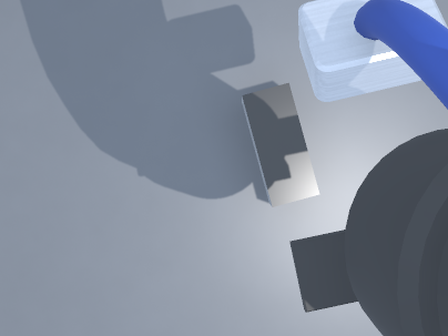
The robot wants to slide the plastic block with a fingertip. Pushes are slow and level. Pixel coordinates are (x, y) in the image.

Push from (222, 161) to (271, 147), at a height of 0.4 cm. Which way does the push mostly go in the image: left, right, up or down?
right

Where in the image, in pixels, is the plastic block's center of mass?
(278, 145)

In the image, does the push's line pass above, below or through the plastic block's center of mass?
Through it

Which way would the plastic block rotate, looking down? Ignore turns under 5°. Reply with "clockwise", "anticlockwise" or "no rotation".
no rotation
